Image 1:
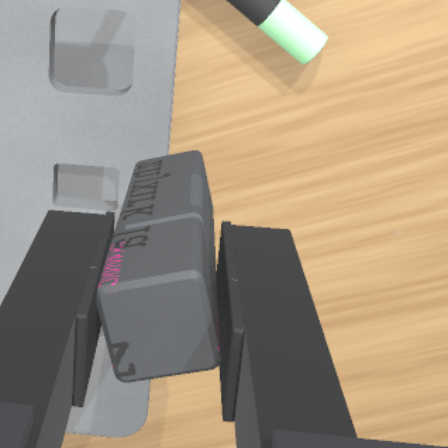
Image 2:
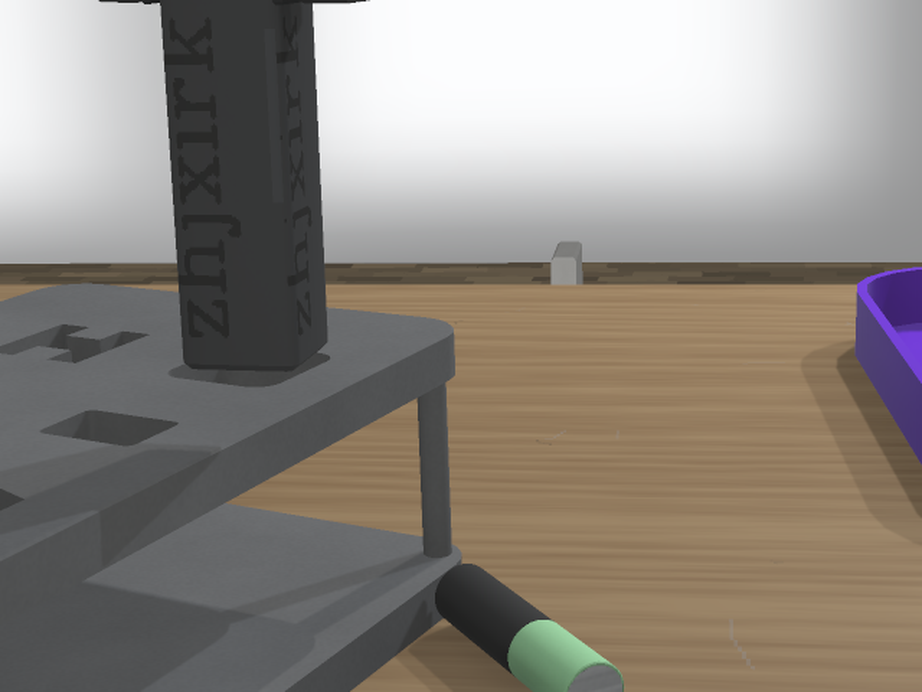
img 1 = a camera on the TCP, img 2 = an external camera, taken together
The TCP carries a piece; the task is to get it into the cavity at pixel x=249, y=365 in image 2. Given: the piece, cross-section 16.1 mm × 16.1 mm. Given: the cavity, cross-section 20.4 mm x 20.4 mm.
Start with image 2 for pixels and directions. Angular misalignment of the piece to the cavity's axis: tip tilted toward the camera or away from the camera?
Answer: Toward
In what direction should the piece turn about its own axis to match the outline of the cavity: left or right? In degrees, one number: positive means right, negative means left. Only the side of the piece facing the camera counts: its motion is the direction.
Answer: -16.4
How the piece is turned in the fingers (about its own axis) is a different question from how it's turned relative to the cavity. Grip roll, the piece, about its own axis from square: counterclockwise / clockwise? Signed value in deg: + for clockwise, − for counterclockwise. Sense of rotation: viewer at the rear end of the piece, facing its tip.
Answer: -16.3
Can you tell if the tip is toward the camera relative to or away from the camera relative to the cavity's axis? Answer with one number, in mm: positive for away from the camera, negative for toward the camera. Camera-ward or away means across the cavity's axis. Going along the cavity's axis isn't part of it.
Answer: -36
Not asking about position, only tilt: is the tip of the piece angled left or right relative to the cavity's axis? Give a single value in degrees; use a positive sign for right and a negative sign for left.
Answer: -0.6
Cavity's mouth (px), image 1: (91, 52)
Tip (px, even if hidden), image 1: (174, 186)
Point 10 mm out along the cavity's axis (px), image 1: (86, 58)
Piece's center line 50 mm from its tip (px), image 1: (165, 263)
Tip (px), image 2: (257, 357)
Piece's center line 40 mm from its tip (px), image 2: (241, 58)
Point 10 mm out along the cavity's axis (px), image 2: (245, 303)
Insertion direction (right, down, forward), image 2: [0.03, 0.96, 0.26]
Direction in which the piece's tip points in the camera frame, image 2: [0.03, 0.97, 0.23]
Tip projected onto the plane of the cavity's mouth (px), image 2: (262, 435)
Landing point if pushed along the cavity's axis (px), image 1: (175, 173)
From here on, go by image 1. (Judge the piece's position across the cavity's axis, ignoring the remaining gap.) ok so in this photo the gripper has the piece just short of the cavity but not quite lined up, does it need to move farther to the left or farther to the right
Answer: farther to the left
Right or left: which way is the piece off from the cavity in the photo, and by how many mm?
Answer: Right, 21 mm
